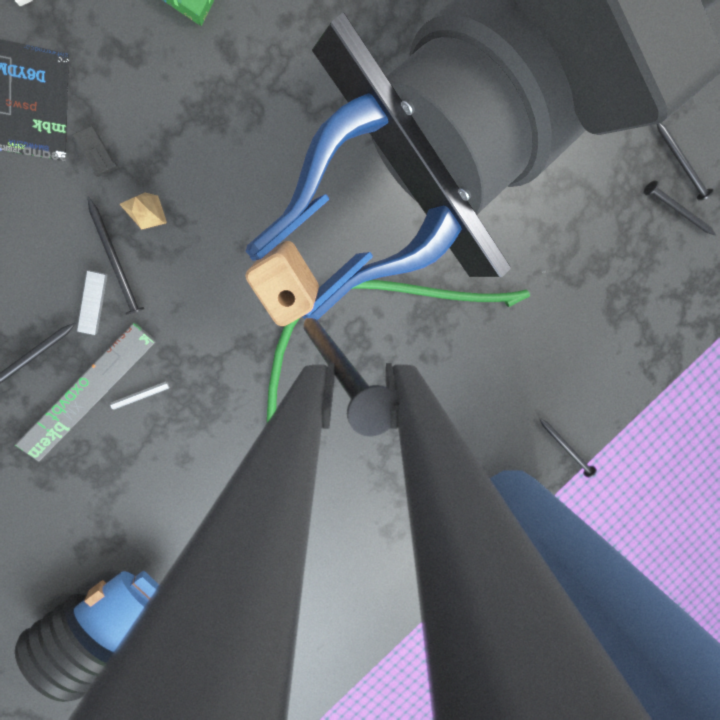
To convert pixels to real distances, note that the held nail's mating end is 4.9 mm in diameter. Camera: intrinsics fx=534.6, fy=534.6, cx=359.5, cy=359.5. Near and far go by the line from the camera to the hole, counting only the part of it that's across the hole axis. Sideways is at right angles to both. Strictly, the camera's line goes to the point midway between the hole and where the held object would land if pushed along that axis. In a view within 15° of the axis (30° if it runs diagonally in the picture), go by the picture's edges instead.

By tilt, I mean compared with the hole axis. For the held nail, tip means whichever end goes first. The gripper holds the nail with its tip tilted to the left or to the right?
The tip is tilted to the left.

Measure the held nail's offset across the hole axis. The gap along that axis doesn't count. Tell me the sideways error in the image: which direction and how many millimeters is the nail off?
Right, 8 mm

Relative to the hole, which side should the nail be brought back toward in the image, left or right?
Left

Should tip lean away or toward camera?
toward

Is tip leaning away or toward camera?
away

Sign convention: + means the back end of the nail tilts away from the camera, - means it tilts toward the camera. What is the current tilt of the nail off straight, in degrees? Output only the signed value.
-7

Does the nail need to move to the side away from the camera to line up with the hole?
No

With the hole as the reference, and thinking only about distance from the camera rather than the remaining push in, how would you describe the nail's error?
Further from the camera than the target

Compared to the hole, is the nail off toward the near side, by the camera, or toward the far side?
Toward the far side, 3 mm.
